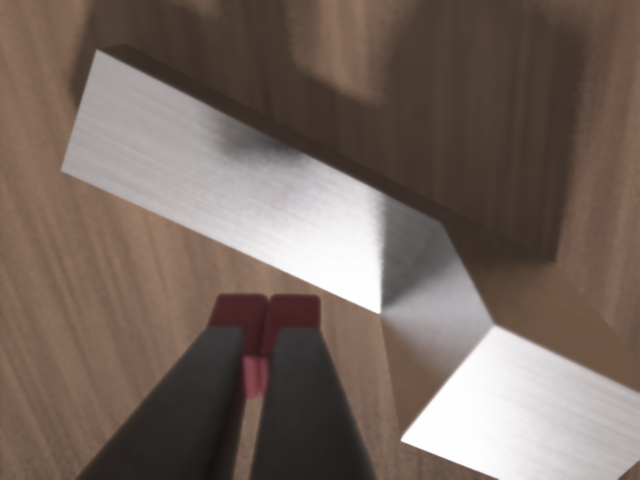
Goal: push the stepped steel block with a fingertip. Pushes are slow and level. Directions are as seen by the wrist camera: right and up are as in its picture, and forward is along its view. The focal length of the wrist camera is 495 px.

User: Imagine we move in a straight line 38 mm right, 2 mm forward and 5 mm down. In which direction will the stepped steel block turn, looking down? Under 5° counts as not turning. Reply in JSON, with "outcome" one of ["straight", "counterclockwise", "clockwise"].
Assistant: {"outcome": "straight"}
